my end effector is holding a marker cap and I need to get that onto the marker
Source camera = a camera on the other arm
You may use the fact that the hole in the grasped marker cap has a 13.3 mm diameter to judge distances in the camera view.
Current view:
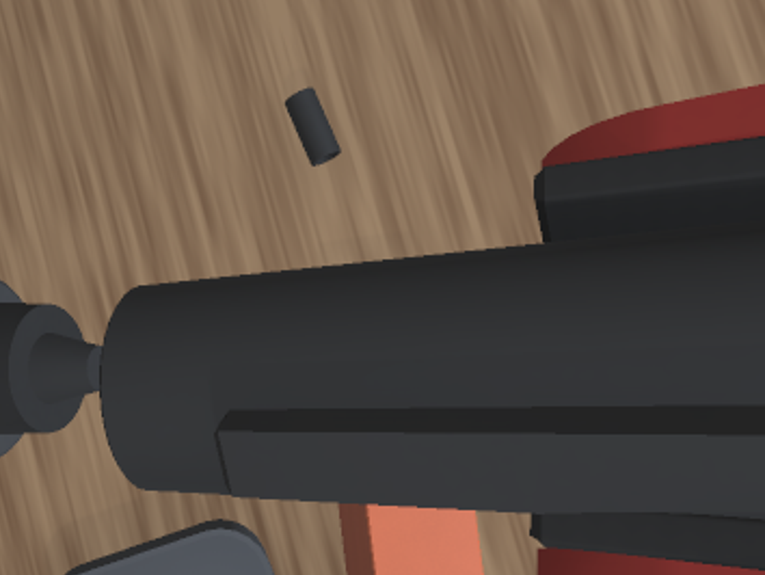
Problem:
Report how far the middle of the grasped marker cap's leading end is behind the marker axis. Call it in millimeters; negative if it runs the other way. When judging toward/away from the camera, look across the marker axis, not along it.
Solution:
-3.6
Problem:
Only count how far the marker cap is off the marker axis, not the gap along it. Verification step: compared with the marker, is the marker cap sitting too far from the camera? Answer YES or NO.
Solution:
NO
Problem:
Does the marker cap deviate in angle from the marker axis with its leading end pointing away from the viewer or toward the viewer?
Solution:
toward
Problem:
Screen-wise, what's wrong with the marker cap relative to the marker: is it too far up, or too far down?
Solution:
It's too far down on the screen.
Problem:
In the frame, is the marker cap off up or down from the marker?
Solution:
down
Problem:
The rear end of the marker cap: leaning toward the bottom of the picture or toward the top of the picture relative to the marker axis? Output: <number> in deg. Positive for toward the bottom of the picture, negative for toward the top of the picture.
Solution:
-2
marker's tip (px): [99, 368]
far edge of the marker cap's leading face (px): [185, 386]
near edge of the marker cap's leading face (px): [97, 388]
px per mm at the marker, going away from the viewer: 6.6
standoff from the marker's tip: 6.7 mm
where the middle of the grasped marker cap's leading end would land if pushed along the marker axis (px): [74, 386]
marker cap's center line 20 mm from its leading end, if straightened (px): [437, 392]
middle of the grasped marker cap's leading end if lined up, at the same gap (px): [169, 368]
